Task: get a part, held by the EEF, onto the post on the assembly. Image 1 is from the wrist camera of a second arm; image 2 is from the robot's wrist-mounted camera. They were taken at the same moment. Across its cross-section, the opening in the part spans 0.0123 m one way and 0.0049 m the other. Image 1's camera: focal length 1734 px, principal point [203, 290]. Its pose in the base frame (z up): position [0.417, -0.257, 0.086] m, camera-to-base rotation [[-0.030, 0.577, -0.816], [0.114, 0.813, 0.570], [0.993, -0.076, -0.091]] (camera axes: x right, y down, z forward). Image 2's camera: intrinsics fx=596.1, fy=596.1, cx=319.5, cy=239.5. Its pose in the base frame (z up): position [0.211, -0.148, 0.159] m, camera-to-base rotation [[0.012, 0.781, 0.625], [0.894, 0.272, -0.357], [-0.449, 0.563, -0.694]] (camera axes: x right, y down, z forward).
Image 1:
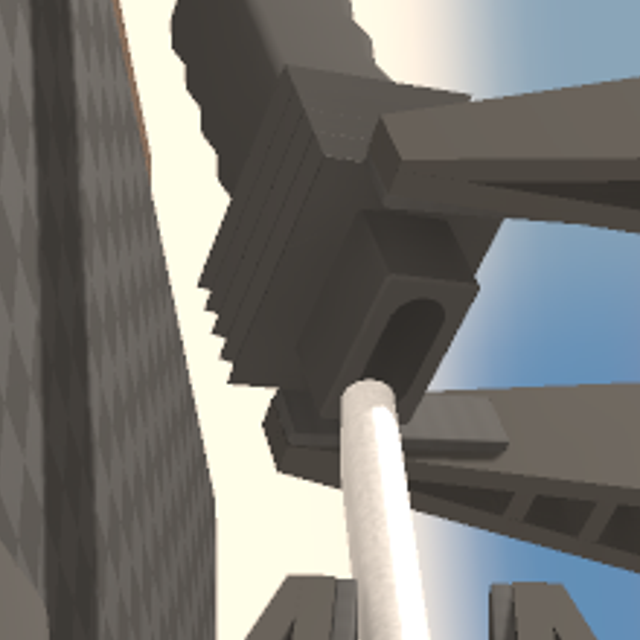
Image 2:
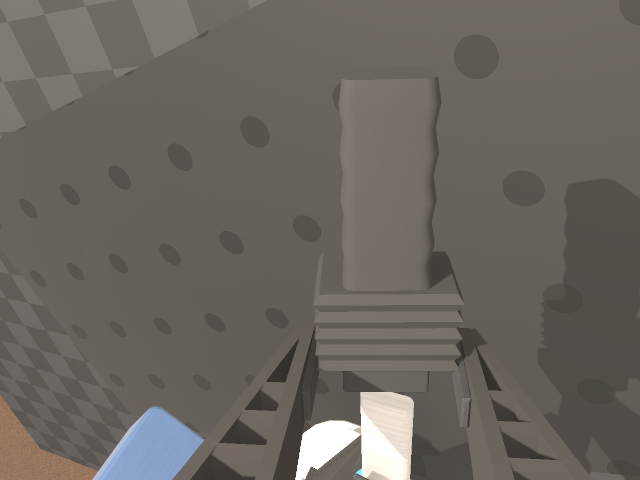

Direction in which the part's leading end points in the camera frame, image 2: [0.03, 0.91, 0.40]
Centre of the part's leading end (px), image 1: [399, 355]
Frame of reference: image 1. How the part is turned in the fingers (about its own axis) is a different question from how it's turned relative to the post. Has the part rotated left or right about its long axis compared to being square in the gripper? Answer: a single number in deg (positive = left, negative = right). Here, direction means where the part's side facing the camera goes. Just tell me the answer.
-3.2
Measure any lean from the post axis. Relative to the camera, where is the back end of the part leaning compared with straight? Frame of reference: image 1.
Toward the camera
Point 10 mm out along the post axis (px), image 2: [387, 364]
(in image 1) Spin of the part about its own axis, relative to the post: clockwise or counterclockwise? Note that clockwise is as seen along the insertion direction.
Counterclockwise
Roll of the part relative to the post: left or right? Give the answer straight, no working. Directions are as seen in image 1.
Right
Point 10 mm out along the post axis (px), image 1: [355, 350]
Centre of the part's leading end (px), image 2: [384, 379]
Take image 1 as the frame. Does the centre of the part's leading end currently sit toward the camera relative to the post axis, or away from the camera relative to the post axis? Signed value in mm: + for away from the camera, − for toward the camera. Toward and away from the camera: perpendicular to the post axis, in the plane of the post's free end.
1.0
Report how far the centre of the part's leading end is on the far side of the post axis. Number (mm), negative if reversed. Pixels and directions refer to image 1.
1.0
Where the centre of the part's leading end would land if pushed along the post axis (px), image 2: [384, 412]
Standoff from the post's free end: 9.8 mm
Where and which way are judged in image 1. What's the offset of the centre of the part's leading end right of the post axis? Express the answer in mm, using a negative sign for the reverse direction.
3.4
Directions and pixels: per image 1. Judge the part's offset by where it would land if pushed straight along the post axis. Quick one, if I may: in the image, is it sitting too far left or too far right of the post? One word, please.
right
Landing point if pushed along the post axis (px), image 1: [412, 438]
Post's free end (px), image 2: [386, 398]
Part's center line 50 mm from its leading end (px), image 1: [259, 24]
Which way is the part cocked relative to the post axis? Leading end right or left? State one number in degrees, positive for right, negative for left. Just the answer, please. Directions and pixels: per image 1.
10.3
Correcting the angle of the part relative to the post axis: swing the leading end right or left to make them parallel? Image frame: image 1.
Left
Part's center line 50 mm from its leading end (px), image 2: [387, 121]
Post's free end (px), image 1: [366, 435]
